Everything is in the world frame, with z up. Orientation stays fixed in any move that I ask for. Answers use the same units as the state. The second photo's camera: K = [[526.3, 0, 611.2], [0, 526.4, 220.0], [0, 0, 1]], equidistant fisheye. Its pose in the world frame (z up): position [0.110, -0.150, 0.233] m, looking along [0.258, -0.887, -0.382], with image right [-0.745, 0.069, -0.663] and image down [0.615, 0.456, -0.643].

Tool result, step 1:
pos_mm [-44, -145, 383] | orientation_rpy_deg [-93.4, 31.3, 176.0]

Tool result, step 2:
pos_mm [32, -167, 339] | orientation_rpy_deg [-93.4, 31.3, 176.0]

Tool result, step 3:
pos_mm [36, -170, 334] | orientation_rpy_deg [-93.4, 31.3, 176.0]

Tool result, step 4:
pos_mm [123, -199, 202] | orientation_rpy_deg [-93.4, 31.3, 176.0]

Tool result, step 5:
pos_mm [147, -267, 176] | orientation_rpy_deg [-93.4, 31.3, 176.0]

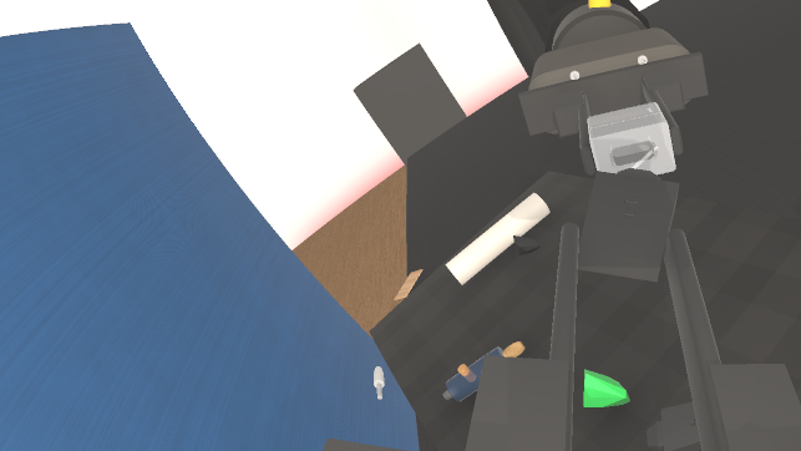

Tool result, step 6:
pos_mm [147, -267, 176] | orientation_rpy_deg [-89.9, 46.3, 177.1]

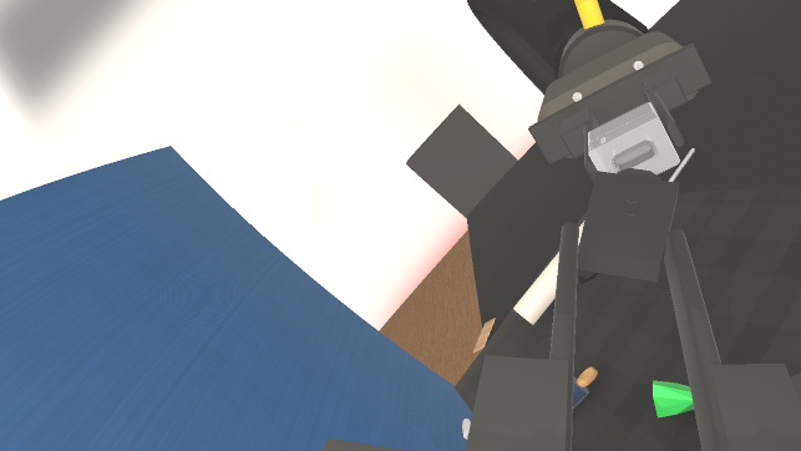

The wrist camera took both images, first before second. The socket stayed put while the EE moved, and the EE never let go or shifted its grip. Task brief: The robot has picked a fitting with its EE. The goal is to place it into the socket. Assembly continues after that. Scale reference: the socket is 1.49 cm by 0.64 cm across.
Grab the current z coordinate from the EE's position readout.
176 mm
